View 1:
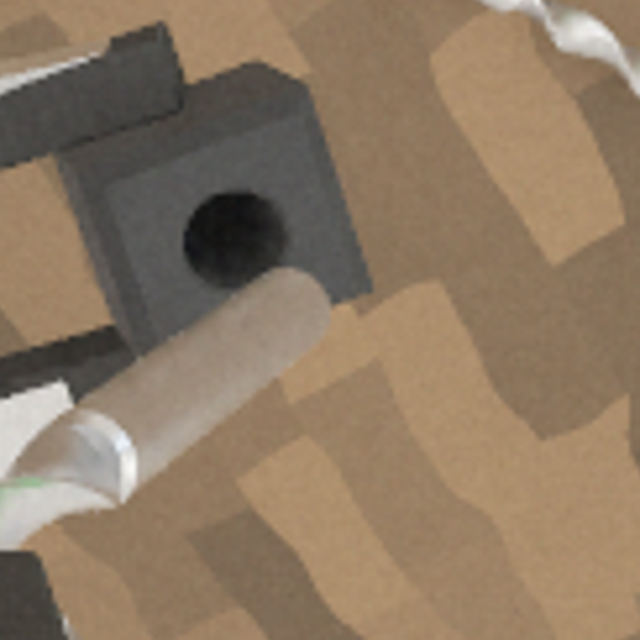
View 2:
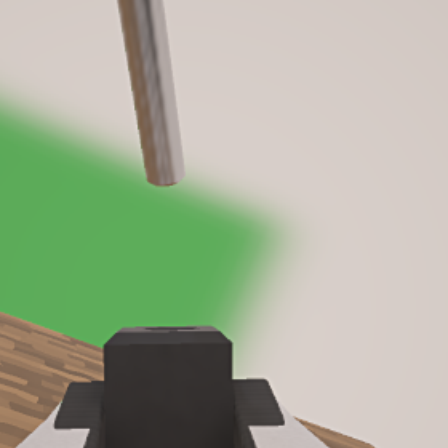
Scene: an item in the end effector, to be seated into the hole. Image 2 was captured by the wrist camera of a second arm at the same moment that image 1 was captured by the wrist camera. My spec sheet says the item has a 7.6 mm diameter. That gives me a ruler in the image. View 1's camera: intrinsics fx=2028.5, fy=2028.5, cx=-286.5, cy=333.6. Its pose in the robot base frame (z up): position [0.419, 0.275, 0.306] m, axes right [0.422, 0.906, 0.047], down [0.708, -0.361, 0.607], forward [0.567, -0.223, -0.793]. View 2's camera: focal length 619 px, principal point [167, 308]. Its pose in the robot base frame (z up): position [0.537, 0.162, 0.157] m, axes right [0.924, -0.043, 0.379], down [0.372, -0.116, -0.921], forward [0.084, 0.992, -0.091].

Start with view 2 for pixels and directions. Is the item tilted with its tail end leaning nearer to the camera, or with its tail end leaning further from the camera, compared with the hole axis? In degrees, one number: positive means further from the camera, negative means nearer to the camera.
-34
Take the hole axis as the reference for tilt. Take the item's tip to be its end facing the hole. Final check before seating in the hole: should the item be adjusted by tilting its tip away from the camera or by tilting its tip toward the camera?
It should be adjusted by tilting its tip 34° toward the camera.
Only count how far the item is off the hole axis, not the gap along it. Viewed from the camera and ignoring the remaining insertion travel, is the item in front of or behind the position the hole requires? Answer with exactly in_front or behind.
in_front
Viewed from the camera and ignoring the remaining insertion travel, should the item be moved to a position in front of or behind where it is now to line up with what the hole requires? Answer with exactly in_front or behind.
behind
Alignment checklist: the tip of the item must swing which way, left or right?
left
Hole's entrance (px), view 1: [235, 241]
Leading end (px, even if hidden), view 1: [290, 307]
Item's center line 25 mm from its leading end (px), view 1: [172, 397]
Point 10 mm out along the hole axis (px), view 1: [258, 262]
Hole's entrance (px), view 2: [171, 328]
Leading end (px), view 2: [166, 180]
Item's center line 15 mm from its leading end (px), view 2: [154, 101]
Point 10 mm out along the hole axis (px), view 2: [170, 276]
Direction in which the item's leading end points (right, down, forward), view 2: [0.14, 0.82, 0.56]
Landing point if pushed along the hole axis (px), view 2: [168, 328]
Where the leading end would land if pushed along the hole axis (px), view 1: [221, 241]
